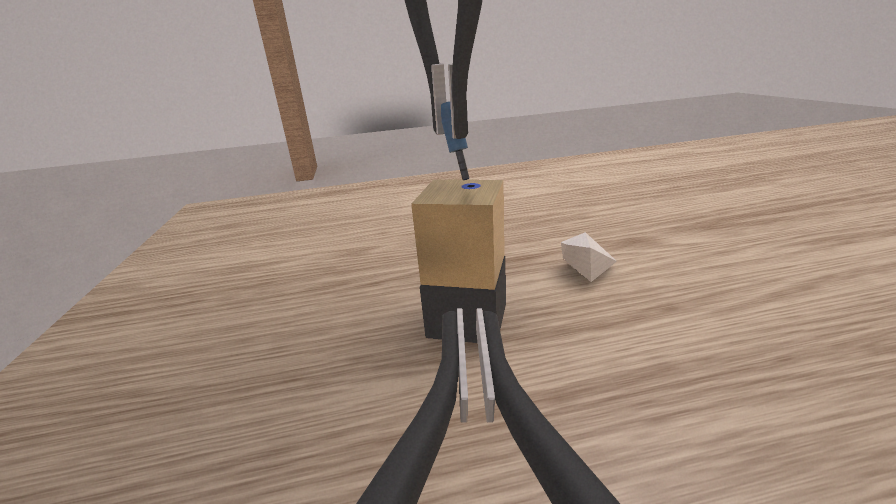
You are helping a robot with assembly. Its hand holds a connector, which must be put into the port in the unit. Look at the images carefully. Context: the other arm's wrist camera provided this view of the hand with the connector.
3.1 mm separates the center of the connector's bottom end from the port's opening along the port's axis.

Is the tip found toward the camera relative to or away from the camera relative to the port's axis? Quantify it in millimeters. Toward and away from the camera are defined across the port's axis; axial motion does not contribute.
Away, 0.2 mm
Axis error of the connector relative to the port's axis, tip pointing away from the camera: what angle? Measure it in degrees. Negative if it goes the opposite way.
-17.4
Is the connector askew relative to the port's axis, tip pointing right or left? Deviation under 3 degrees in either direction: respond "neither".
Right
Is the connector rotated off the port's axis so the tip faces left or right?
Right
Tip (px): (466, 179)
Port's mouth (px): (471, 186)
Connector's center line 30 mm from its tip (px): (450, 115)
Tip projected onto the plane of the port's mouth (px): (466, 186)
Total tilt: 20.7 degrees
